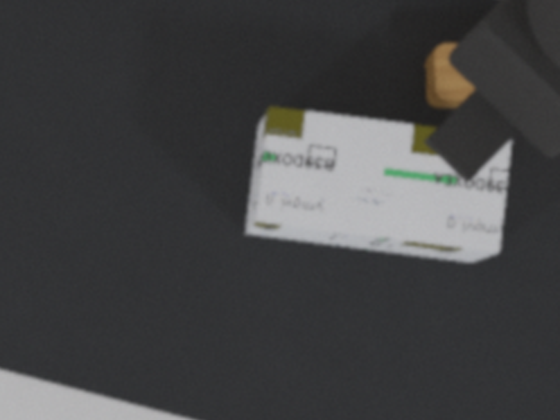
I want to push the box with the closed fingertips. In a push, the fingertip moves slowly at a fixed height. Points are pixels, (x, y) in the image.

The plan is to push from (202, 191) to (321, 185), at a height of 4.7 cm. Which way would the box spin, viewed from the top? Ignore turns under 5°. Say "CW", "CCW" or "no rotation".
no rotation
